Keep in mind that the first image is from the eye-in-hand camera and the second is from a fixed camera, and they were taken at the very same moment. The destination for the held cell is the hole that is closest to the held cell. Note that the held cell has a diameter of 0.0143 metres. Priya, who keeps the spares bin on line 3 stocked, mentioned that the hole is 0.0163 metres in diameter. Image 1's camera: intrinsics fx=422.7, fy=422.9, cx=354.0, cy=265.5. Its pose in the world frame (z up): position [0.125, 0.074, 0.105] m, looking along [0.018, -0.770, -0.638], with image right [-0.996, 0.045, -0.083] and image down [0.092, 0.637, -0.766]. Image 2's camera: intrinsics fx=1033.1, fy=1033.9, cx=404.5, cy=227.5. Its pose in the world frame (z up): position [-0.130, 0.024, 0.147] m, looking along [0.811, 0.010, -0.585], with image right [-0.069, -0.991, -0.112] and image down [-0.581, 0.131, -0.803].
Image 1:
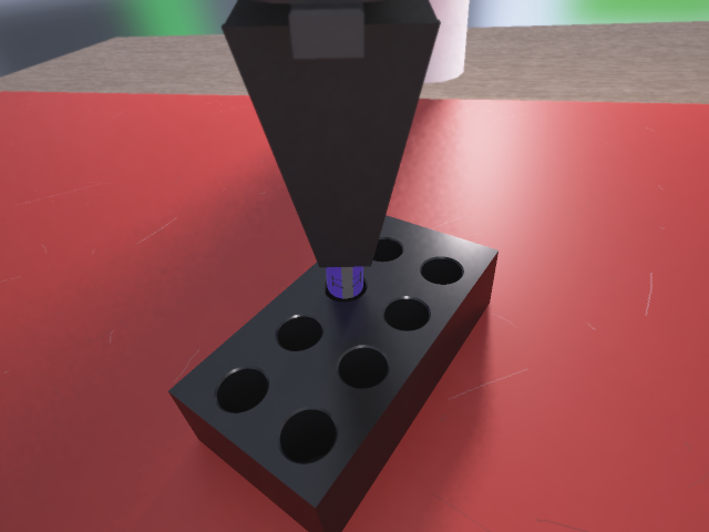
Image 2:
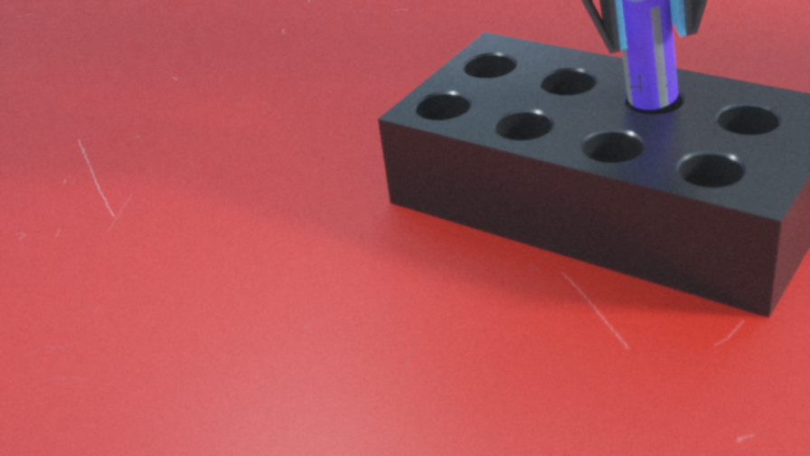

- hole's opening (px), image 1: (345, 286)
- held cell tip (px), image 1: (345, 285)
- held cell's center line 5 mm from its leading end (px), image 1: (345, 276)
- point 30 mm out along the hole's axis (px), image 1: (337, 223)
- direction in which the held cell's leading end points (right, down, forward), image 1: [0.01, 0.68, 0.73]
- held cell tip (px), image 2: (652, 96)
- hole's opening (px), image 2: (654, 99)
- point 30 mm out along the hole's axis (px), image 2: (657, 3)
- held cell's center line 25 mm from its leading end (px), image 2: (645, 21)
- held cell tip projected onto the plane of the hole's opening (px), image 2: (652, 99)
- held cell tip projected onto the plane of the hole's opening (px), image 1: (345, 287)
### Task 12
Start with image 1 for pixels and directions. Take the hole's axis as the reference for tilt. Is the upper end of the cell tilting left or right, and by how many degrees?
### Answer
Right, 3 degrees
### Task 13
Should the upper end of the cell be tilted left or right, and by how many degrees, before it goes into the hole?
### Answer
Left, 3 degrees
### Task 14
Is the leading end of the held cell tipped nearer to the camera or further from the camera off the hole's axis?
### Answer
further
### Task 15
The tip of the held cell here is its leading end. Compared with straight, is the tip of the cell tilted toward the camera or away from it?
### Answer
The tip is tilted 8° away from the camera.
